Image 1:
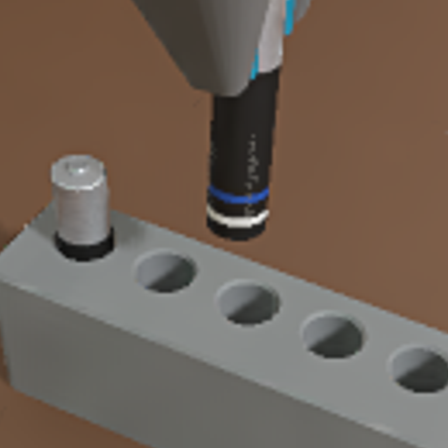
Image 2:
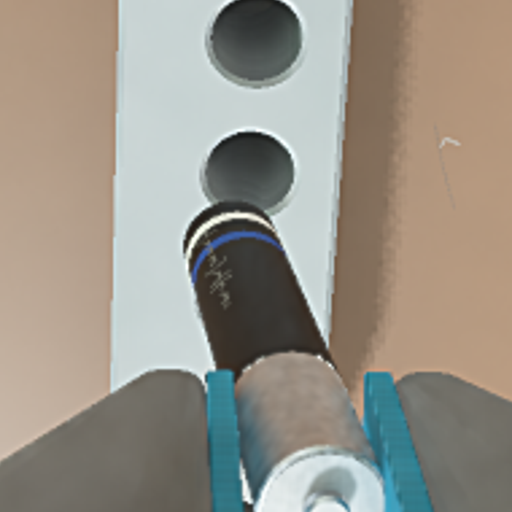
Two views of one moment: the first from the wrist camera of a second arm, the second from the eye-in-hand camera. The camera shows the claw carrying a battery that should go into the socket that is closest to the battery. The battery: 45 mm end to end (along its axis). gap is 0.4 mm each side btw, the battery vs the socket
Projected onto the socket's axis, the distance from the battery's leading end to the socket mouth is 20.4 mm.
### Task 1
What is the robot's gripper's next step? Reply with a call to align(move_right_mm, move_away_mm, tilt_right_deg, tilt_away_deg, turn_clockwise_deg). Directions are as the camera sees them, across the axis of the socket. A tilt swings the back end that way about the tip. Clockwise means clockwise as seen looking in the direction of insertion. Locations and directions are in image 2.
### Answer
align(3.3, 1.6, -7, 0, 0)
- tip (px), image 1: (235, 225)
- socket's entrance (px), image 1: (247, 301)
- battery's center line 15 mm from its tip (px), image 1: (241, 147)
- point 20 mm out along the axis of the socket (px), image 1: (250, 218)
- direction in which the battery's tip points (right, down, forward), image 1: [-0.09, 0.68, 0.73]
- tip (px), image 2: (229, 242)
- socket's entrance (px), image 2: (250, 174)
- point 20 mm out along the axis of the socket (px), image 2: (260, 251)
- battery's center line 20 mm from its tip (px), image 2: (264, 340)
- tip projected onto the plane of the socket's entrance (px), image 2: (222, 165)
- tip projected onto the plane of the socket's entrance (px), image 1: (233, 310)
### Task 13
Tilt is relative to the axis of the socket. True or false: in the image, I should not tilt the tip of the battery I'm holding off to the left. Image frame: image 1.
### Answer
True
